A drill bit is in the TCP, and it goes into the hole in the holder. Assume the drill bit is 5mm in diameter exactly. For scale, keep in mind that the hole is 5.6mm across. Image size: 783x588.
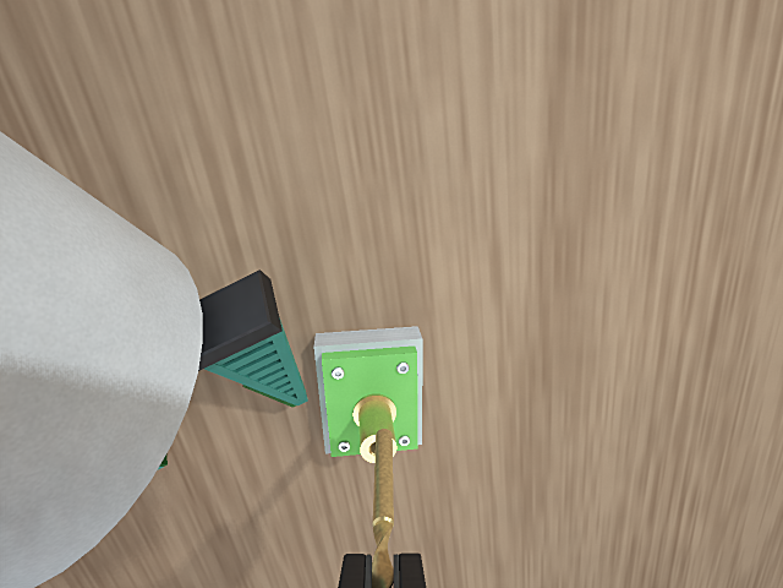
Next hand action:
Swing the drill bit's tail end 5.3 degrees right, pivoting on its leading end. Shift the drill bit 0.23 cm left and 1.43 cm farther from the camera. Then guide it straight in.
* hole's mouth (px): [378, 449]
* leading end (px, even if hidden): [384, 434]
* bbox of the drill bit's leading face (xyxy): [377, 429, 390, 439]
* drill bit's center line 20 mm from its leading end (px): [383, 485]
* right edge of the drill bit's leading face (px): [390, 433]
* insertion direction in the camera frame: [-0.10, -0.37, 0.92]
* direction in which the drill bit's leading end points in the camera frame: [-0.01, -0.35, 0.94]
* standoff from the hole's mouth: 1.00 cm
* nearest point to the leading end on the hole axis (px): [381, 471]
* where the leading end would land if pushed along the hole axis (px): [381, 413]
